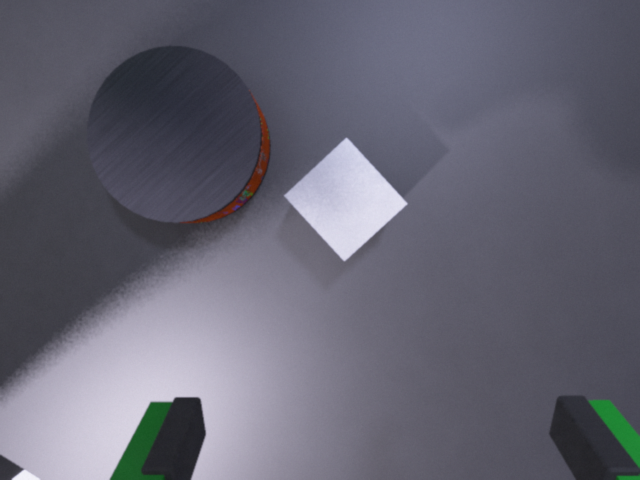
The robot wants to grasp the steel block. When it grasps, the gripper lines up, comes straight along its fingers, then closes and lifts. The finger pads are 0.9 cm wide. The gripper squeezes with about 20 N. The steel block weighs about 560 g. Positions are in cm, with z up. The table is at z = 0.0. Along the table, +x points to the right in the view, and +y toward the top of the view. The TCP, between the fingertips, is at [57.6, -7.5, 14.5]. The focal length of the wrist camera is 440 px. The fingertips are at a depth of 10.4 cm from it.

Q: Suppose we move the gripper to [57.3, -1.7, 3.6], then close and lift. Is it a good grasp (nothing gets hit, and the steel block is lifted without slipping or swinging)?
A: Yes.
